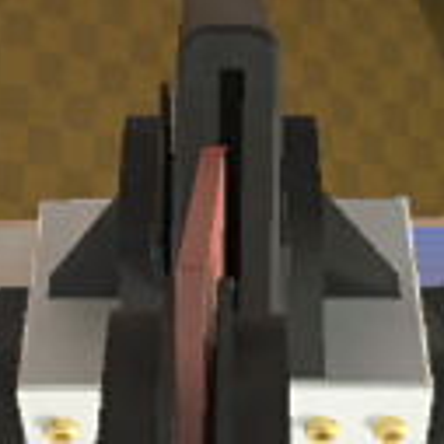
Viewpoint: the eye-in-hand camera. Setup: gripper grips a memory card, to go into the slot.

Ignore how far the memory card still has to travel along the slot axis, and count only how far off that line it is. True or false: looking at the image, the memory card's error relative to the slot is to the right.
False
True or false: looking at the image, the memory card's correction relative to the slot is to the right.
True
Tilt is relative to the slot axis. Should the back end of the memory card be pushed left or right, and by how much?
Right, 3.6°
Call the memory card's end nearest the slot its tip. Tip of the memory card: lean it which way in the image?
Left
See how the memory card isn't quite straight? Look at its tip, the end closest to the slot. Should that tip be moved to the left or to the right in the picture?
Left
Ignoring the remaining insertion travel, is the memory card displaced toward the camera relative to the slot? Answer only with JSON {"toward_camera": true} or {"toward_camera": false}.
{"toward_camera": false}
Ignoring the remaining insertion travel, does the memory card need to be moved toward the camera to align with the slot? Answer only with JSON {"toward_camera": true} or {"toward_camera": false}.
{"toward_camera": true}
